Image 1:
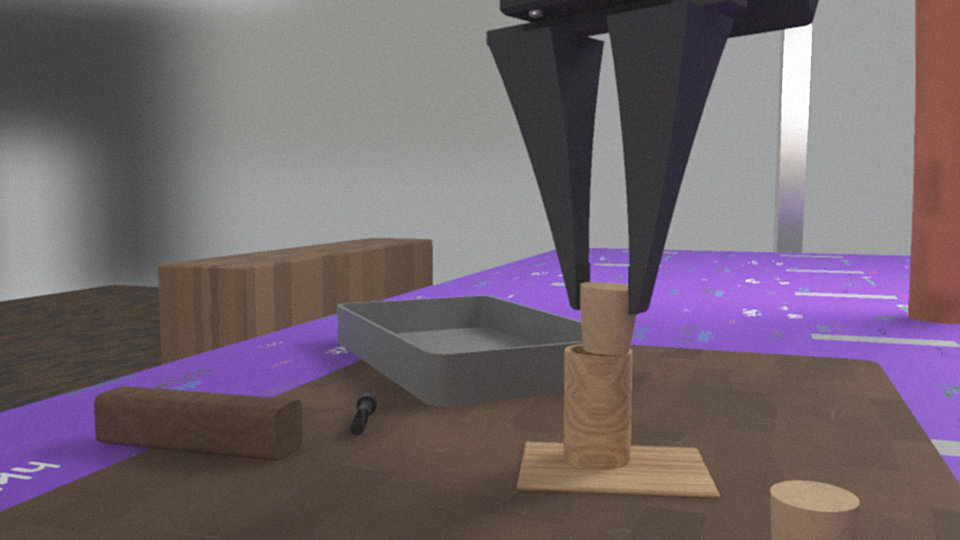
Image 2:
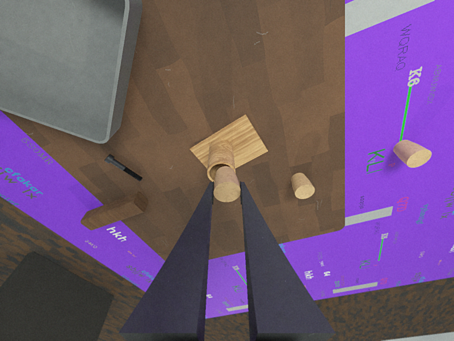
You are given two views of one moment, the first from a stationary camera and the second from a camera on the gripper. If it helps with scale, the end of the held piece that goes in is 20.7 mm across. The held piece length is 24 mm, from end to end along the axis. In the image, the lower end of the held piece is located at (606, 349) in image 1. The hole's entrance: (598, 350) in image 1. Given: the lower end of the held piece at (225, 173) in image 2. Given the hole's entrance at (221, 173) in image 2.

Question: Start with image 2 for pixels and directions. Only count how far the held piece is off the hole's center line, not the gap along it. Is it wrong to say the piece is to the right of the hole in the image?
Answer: No
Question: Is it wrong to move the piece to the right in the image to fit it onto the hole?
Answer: Yes
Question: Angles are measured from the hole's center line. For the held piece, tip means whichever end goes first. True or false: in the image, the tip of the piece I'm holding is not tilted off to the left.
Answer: False
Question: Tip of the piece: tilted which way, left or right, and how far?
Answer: 2° to the left
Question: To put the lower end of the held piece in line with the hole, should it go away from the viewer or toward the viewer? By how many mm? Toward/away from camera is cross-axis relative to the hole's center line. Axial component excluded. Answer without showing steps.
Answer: 0.3 mm toward
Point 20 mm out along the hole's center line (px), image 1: (599, 297)
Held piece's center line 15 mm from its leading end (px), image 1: (608, 310)
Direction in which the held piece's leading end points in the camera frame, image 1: [-0.04, 0.99, 0.12]
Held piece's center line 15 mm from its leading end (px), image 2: (226, 184)
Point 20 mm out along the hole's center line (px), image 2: (221, 188)
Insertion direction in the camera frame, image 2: [-0.03, -0.61, 0.79]
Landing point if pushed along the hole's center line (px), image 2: (225, 173)
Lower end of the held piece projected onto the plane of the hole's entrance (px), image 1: (606, 351)
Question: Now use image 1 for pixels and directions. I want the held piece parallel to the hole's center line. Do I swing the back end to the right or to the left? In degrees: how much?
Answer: 3 degrees left
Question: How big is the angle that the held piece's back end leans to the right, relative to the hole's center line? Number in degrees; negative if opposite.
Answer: +3
